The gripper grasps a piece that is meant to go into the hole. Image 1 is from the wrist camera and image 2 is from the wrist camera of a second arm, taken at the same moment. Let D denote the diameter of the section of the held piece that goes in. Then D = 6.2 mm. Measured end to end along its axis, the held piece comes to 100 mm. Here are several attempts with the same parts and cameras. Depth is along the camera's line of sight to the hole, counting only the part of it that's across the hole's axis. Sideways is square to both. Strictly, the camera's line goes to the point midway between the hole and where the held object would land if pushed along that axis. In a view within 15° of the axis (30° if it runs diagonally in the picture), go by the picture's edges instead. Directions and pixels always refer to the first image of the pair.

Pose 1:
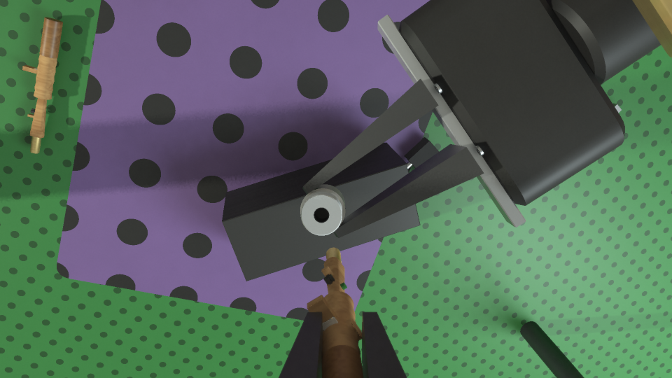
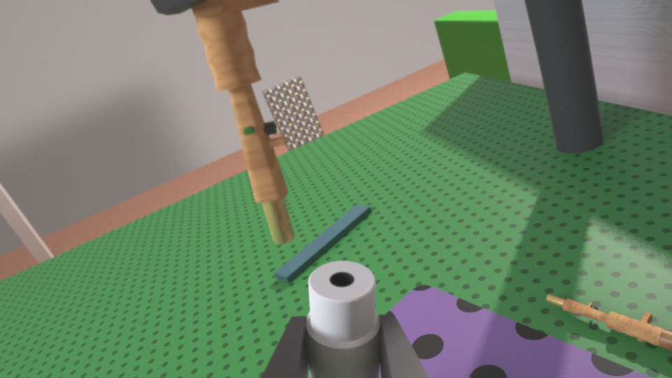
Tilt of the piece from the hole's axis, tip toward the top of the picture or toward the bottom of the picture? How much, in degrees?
Up, 12 degrees

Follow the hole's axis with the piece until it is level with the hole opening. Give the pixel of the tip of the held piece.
(333, 248)

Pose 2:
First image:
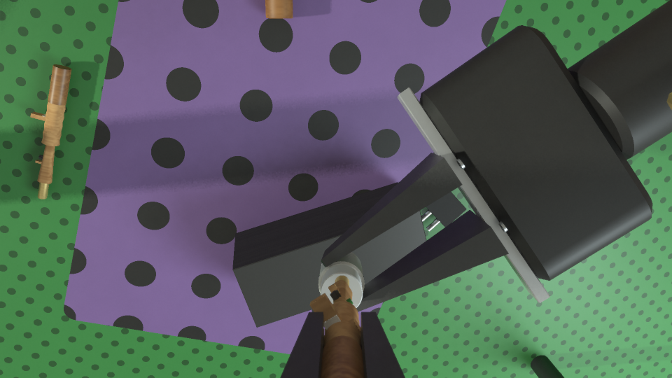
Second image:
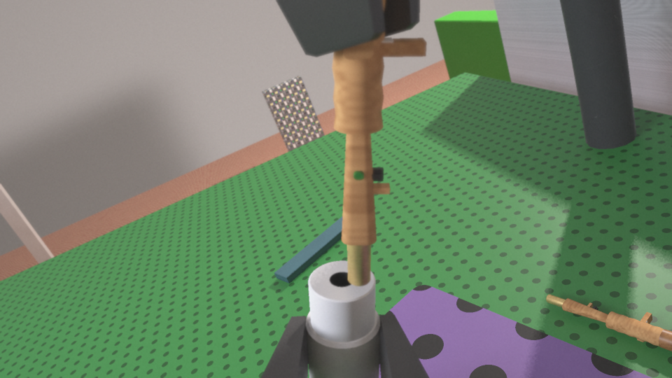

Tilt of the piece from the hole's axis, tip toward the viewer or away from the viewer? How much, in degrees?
0 degrees

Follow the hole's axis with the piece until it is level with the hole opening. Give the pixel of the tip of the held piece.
(342, 280)

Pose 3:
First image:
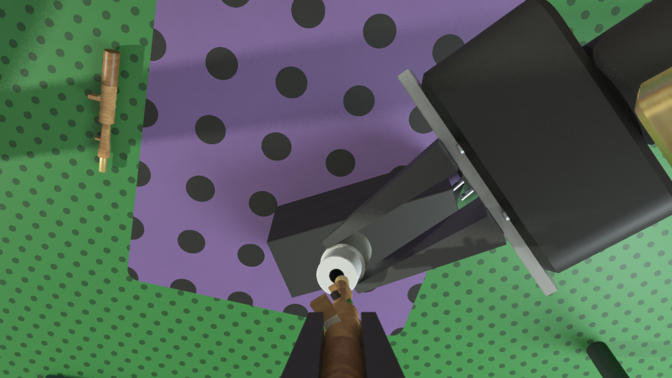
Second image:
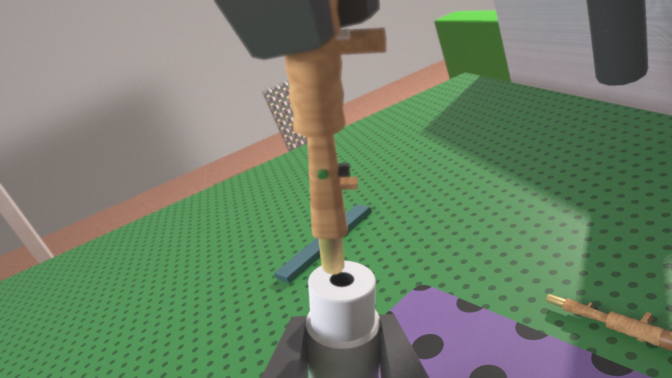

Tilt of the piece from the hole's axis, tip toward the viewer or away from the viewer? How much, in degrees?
Away, 8 degrees

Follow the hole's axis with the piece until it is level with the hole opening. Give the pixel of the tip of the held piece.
(344, 277)

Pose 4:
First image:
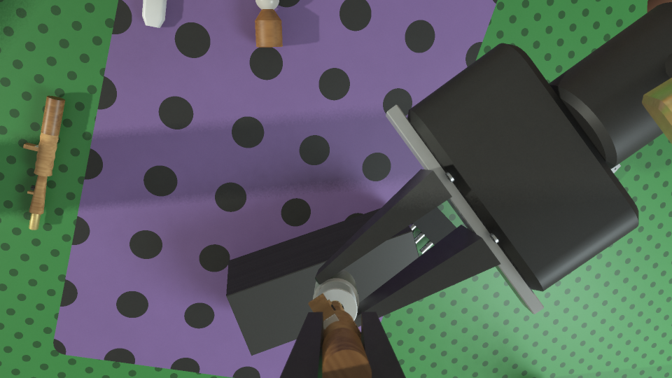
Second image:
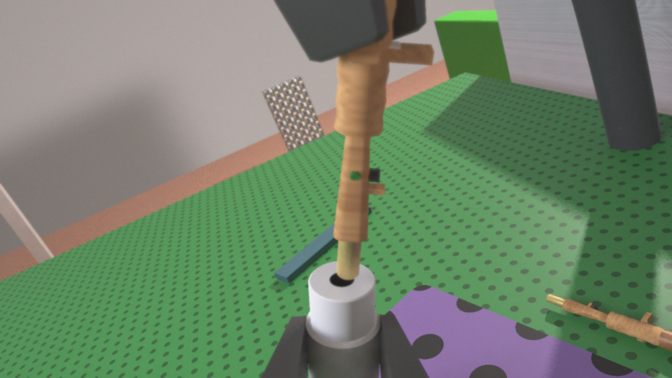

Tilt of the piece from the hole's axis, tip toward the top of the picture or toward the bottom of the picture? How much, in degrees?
Down, 6 degrees

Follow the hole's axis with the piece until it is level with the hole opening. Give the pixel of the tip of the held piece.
(335, 305)
